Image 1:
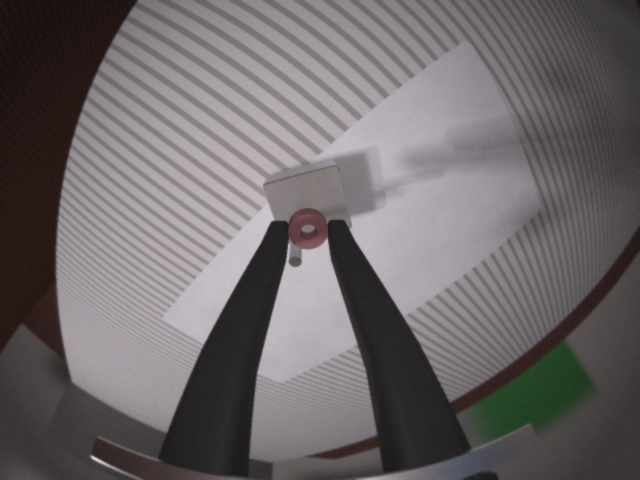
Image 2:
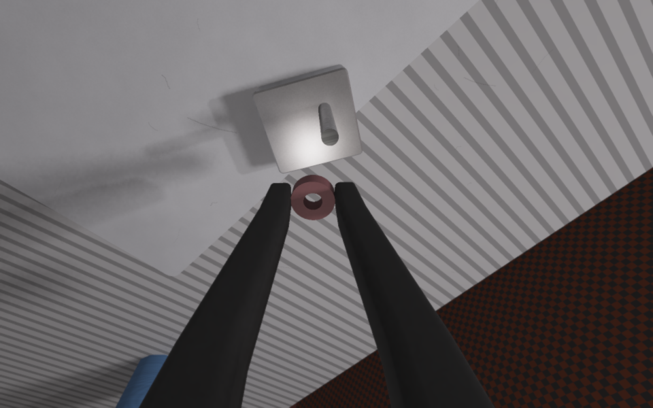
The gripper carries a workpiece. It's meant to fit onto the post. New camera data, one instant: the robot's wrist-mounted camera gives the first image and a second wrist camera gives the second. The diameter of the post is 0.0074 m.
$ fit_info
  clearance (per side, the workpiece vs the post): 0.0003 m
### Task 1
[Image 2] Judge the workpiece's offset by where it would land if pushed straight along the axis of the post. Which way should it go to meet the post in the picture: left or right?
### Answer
Right

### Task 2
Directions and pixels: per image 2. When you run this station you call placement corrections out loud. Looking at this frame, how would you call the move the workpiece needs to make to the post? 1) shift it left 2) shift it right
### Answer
2

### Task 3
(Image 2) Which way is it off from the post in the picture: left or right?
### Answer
Left

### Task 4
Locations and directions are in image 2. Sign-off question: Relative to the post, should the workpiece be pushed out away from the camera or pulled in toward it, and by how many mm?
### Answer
In toward the camera, 23.9 mm
